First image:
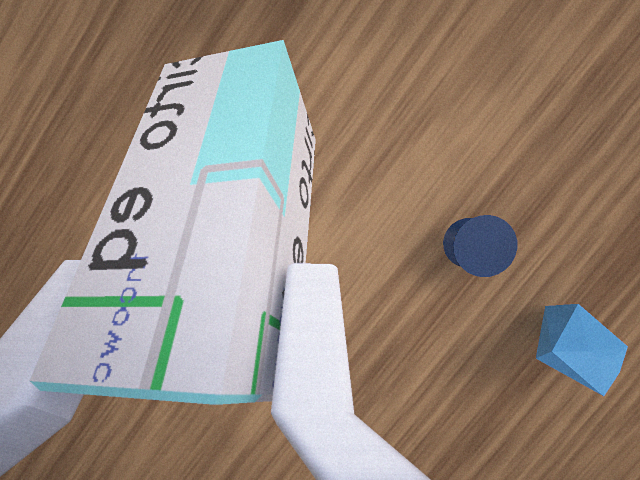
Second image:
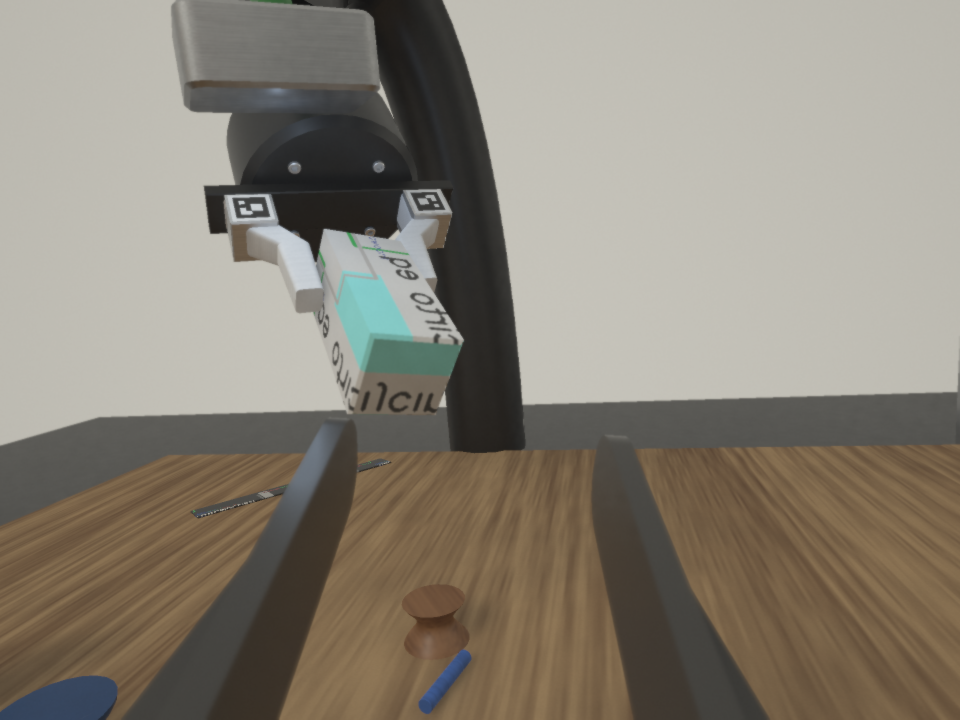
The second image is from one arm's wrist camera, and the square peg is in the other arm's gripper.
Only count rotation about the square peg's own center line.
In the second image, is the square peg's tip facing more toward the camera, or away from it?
Toward
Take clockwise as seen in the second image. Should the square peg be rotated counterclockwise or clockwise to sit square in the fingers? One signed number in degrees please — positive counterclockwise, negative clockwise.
+12
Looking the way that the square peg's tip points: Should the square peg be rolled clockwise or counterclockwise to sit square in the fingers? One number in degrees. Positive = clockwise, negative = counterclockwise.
+12
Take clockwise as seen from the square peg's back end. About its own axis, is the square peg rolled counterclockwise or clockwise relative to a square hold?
Counterclockwise
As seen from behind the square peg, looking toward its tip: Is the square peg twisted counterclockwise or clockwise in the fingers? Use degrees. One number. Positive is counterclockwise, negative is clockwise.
+12
